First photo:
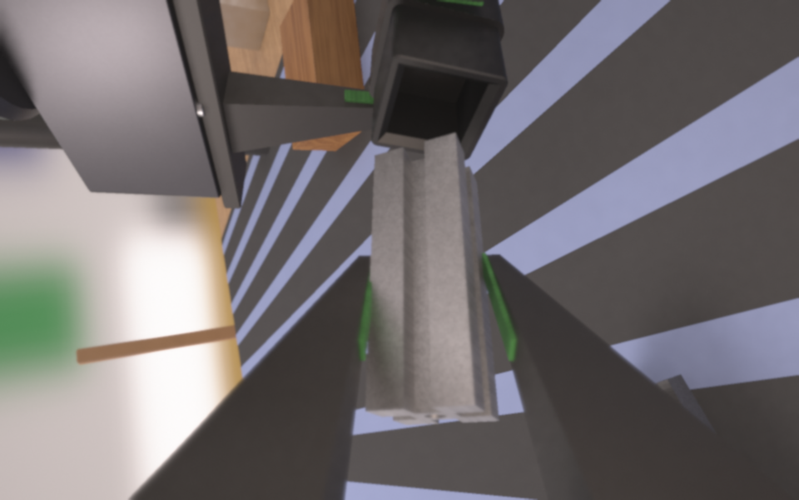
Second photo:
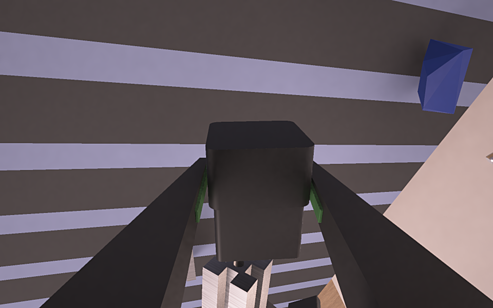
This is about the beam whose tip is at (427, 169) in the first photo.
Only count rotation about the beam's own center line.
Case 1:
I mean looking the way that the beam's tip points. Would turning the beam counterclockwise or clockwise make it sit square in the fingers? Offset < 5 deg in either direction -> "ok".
clockwise
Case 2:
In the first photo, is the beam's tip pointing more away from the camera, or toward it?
away
